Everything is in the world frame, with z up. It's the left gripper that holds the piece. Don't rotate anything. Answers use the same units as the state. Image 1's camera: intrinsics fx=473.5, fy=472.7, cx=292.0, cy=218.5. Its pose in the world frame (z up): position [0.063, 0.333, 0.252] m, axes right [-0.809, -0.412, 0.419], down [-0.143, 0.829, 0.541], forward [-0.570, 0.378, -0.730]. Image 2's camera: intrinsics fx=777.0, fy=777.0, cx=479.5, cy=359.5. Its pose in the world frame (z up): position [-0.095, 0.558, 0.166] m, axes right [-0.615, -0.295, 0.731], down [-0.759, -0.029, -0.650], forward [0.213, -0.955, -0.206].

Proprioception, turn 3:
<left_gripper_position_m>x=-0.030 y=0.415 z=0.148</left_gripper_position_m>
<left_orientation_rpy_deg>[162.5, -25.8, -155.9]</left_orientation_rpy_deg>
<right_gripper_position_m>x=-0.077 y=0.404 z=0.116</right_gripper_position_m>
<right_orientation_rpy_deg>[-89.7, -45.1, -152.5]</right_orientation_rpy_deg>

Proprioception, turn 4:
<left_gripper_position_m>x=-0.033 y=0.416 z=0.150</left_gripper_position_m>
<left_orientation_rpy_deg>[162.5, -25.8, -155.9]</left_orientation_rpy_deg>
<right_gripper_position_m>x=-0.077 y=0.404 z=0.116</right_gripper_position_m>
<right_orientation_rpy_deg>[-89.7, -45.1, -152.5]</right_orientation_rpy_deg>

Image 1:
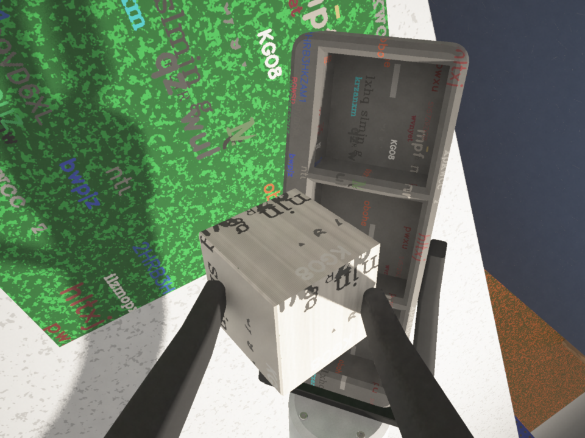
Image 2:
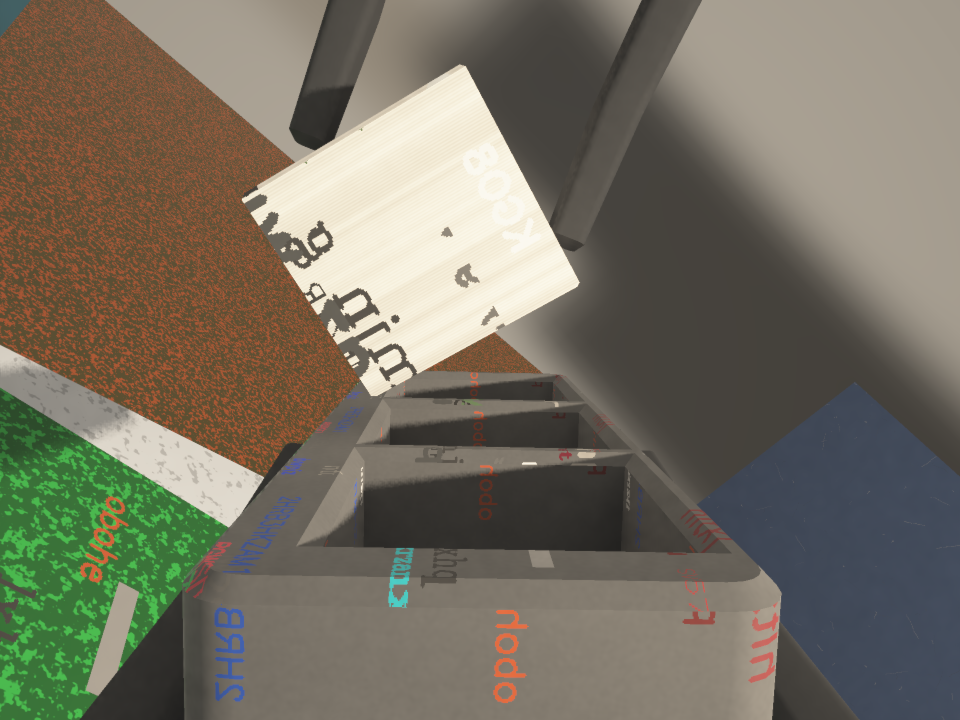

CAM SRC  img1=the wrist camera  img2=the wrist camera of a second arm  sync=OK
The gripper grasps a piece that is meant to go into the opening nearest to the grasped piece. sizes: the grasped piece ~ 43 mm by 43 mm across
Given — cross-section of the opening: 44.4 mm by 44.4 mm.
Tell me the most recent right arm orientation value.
[-89.7, -45.1, -152.5]

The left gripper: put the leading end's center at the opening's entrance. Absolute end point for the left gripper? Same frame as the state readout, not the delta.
x=-0.052 y=0.414 z=0.138
